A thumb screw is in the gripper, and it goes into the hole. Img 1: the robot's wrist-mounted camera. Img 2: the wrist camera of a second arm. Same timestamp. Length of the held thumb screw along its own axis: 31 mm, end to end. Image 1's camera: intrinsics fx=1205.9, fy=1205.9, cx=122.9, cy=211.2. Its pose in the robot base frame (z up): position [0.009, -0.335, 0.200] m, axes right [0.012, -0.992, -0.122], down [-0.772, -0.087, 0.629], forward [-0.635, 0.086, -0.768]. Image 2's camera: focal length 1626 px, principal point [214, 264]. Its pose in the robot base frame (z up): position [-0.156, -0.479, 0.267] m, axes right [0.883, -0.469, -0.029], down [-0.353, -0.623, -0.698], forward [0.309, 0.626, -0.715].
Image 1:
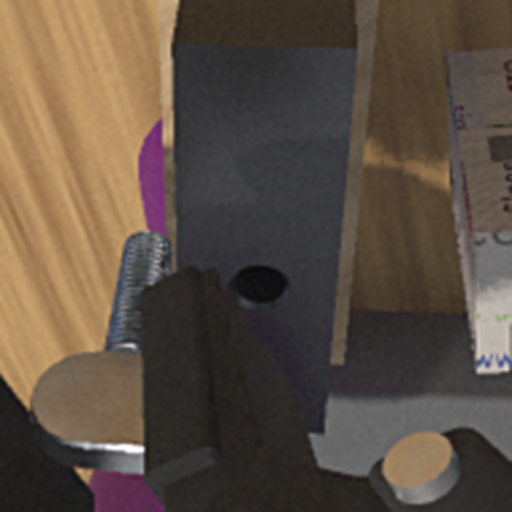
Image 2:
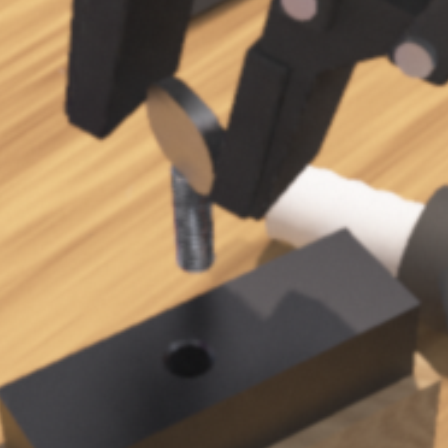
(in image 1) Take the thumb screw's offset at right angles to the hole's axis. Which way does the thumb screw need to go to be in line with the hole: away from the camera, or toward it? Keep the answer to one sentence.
It needs to go away from the camera.

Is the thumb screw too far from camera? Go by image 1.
No

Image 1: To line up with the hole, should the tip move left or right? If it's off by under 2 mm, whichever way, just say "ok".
Right

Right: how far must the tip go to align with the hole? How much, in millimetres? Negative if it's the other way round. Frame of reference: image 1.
13.7

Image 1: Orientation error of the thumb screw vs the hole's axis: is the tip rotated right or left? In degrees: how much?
0.0°

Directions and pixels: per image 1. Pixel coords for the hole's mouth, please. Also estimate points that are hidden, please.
[260, 287]

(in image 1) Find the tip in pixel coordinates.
[148, 248]

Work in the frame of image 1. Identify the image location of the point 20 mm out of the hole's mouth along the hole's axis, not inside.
[253, 411]

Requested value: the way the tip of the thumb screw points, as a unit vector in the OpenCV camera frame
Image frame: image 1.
[0.12, -0.63, 0.77]

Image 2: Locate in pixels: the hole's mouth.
[189, 358]

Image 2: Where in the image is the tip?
[195, 260]

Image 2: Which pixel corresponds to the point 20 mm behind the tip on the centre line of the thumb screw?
[190, 160]

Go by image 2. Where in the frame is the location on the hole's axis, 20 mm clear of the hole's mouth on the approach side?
[183, 261]

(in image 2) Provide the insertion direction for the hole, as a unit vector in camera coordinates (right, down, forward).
[0.03, 0.70, 0.72]

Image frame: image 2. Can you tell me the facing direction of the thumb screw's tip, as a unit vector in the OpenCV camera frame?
[0.03, 0.70, 0.71]

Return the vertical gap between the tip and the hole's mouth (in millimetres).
3.9

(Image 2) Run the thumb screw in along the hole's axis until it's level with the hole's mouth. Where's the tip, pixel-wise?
[196, 279]

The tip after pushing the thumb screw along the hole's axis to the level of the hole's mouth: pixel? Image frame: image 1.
[151, 226]
